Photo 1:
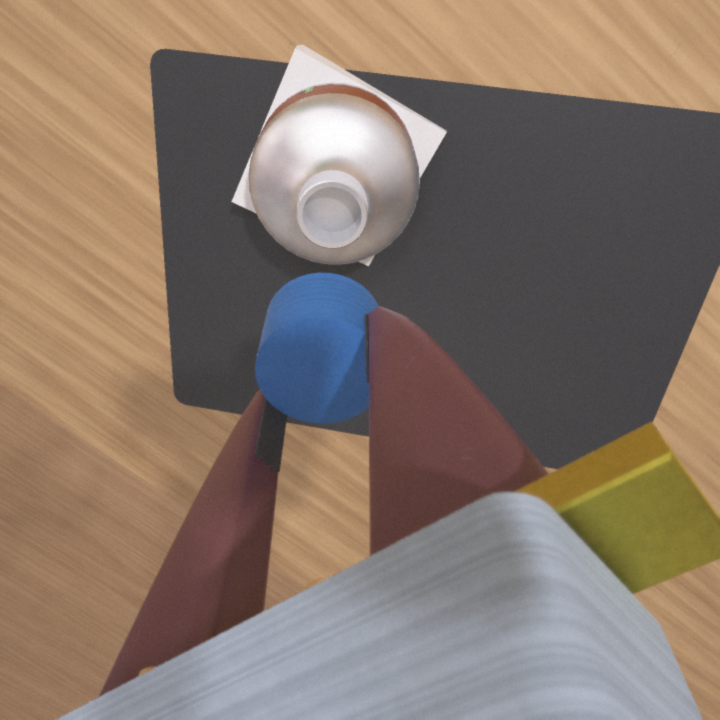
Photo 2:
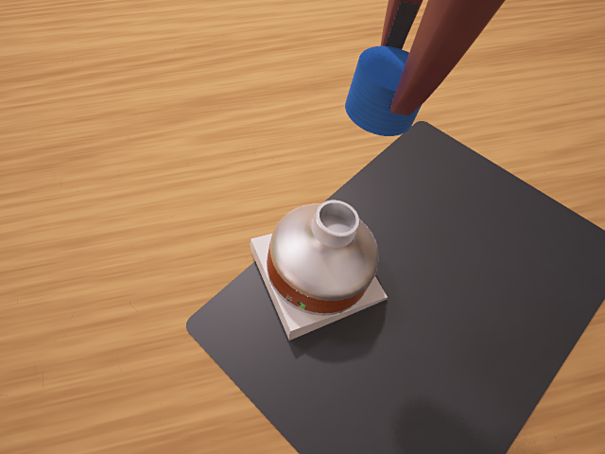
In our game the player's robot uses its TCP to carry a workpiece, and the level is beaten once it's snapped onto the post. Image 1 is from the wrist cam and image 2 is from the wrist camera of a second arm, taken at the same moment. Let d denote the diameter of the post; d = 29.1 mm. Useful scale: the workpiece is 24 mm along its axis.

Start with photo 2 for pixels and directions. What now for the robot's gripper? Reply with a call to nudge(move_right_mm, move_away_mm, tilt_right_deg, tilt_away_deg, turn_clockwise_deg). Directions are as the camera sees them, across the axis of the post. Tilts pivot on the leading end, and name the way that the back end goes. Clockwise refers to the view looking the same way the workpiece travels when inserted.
nudge(-0.2, 0.0, 0, 0, 0)
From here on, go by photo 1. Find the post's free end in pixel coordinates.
(332, 216)
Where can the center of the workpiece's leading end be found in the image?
(324, 324)
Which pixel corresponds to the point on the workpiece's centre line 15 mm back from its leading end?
(322, 353)
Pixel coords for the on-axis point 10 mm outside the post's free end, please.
(331, 225)
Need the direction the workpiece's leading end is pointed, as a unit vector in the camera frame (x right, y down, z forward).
[0.00, -0.57, 0.82]
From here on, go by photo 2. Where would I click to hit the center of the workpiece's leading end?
(378, 112)
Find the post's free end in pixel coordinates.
(337, 217)
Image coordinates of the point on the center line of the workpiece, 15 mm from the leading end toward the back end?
(389, 86)
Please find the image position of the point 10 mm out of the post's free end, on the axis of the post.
(341, 207)
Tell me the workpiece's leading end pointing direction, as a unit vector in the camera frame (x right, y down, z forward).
[-0.17, 0.59, 0.79]
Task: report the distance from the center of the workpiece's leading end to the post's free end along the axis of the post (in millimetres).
83
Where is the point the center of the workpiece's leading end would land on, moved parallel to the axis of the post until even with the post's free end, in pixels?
(337, 217)
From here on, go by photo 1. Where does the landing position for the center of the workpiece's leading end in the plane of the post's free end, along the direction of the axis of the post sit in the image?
(332, 216)
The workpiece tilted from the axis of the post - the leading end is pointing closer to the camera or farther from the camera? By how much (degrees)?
0 degrees
